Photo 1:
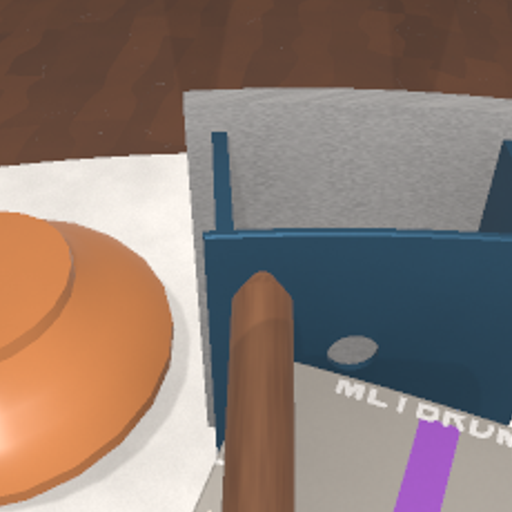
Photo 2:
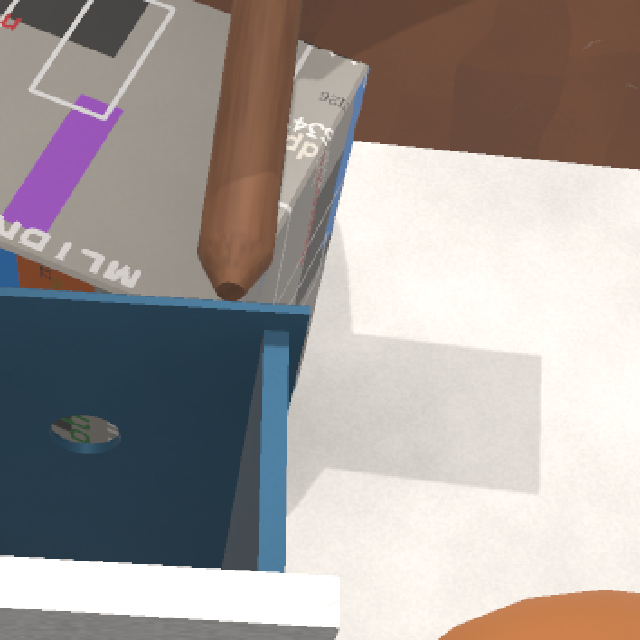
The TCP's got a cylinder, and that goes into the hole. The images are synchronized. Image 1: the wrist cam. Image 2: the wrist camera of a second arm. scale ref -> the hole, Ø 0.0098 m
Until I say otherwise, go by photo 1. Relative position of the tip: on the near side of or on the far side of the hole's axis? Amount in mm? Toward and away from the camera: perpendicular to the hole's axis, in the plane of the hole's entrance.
Near side, 26.8 mm
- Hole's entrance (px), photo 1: (353, 353)
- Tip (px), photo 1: (262, 279)
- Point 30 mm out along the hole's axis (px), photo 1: (374, 490)
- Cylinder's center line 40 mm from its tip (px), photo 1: (258, 497)
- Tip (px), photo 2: (230, 291)
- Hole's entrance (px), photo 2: (85, 425)
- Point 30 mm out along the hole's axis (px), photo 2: (100, 248)
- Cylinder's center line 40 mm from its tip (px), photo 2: (261, 48)
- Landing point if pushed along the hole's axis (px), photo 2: (228, 325)
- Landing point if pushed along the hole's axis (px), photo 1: (260, 259)
